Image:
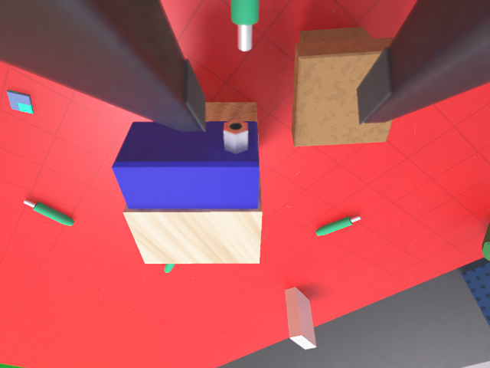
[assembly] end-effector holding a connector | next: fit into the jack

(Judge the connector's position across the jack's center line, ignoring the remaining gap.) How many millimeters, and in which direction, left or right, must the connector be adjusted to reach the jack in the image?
4.3 mm, left
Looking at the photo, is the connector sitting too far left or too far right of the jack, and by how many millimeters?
Too far right, 4.3 mm
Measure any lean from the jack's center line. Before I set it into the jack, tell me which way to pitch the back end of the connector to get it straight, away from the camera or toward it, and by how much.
Away from the camera by 7°
